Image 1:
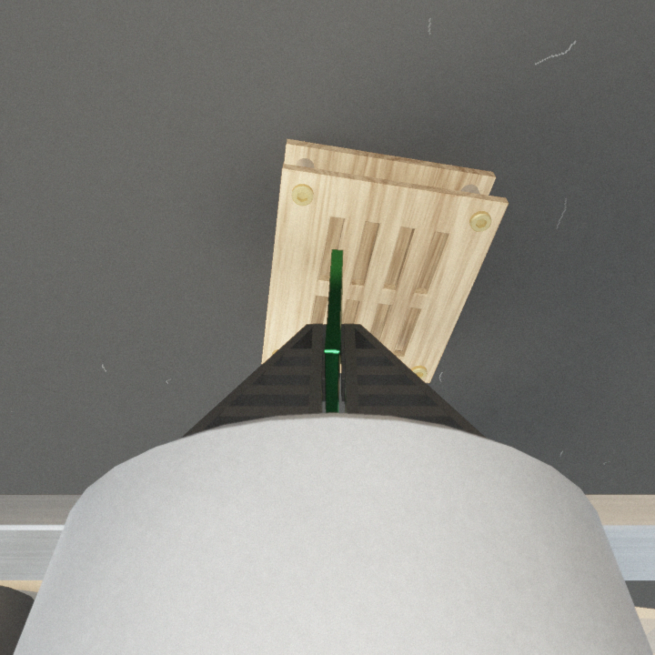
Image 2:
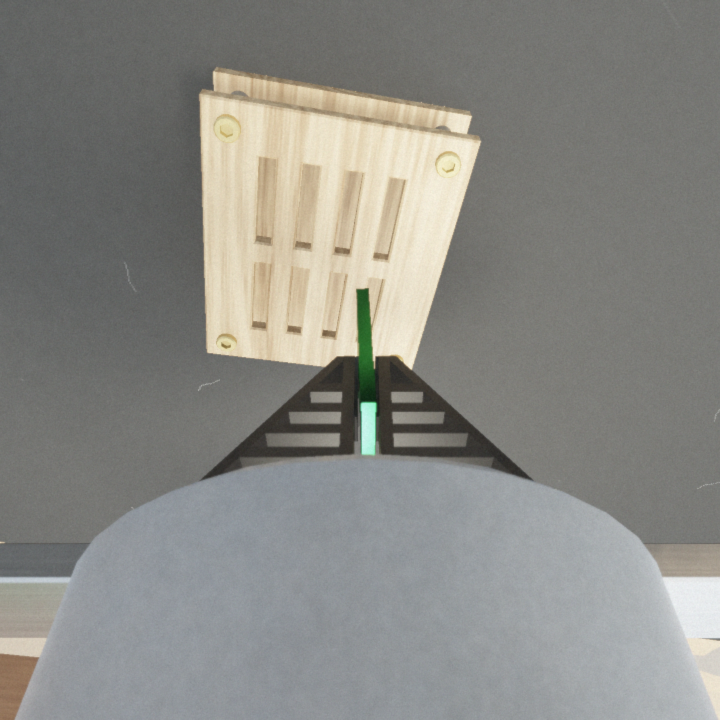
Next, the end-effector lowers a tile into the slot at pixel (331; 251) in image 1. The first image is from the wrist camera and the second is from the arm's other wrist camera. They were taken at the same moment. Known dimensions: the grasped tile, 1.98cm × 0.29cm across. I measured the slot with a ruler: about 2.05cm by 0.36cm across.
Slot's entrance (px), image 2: (369, 312)
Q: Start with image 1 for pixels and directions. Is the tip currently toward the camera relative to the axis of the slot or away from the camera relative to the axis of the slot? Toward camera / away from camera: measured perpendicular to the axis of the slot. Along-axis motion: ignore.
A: Away
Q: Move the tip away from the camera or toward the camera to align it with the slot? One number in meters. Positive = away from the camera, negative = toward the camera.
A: -0.0035
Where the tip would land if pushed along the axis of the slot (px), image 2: (362, 301)
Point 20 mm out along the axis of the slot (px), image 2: (369, 366)
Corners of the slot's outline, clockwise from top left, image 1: (330, 217), (344, 219), (331, 282), (318, 281)
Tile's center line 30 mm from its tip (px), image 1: (332, 365)
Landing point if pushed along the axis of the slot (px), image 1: (337, 262)
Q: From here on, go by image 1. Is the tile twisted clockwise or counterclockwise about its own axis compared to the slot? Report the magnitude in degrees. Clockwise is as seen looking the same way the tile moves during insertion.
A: Counterclockwise, 9 deg
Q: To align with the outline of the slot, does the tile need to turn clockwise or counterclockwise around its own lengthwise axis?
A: Clockwise
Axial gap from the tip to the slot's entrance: 0.0081 m
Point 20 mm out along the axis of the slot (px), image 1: (330, 299)
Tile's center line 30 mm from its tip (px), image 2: (367, 414)
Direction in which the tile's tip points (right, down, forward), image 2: [-0.04, -0.68, 0.73]
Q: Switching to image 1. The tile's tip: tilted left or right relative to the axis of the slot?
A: Right
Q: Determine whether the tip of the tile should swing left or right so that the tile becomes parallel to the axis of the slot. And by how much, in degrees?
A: Left, 2 deg
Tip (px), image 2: (362, 321)
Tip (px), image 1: (337, 280)
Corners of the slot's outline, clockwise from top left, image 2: (368, 278), (383, 280), (369, 342), (356, 341)
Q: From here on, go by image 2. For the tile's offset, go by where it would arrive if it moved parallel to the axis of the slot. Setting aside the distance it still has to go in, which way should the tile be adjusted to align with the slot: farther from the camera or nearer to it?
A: Farther
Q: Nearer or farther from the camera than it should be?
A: nearer
